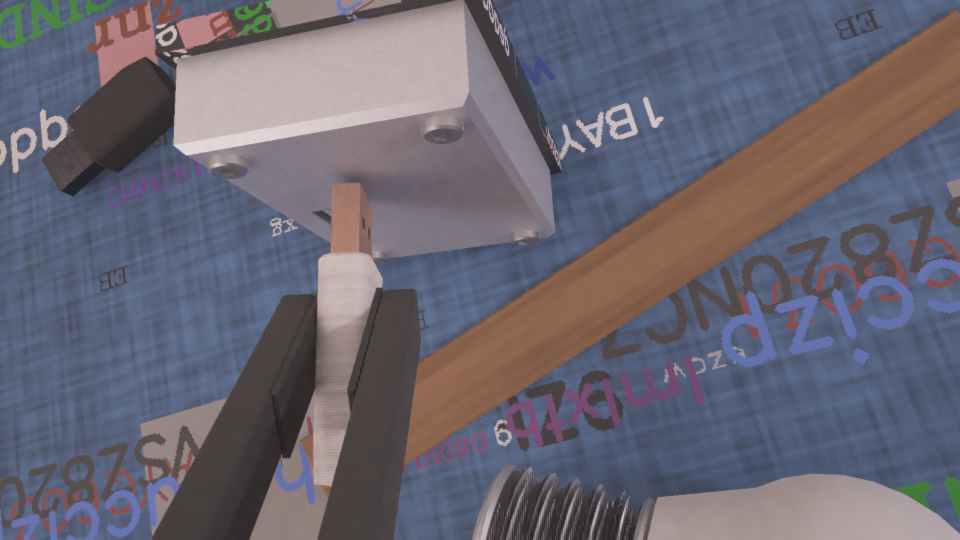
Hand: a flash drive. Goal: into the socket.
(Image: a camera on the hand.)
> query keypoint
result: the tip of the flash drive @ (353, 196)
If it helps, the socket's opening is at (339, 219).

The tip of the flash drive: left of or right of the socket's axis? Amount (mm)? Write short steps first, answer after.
Leading end at (353, 196), socket at (339, 219)
Gap along the axis ≈ 1.7 mm
Pushed straight in, it lands at (353, 186)
Its miss has a component of 13.8 px right
Scale that way ≈ 5.81 px/mm
Offset = 13.8 / 5.81 = 2.4 mm
Answer: Right, 2.4 mm
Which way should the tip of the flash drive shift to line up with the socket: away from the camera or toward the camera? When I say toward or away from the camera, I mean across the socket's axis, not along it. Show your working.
Leading end at (353, 196), socket at (339, 219)
Gap along the axis ≈ 1.7 mm
Pushed straight in, it lands at (353, 186)
Its miss has a component of 33.2 px toward the camera
Scale that way ≈ 1.95 px/mm
Offset = 33.2 / 1.95 = 17.0 mm
Answer: Away
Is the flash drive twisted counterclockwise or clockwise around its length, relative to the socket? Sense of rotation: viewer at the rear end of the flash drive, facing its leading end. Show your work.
Across its leading end, its midline runs from (339, 196) to (366, 195)
Matched to the socket, that would run from (340, 198) to (365, 194)
So it's rolled about 13° clockwise
Answer: Clockwise
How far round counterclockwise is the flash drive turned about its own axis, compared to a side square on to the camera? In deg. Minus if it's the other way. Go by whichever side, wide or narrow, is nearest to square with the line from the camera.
11
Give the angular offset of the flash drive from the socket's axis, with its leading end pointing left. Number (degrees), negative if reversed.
-2
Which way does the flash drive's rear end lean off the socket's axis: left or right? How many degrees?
Left, 2 degrees
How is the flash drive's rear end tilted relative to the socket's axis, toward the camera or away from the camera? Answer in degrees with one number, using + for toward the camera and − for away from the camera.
1
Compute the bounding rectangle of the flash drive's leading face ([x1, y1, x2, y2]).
[331, 181, 372, 209]
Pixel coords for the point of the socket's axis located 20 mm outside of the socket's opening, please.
(341, 326)
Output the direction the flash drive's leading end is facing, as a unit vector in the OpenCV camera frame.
[-0.03, -0.96, 0.28]
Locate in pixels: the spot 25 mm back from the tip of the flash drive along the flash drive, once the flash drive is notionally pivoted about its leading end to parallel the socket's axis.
(356, 347)
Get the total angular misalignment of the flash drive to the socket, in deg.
2 degrees
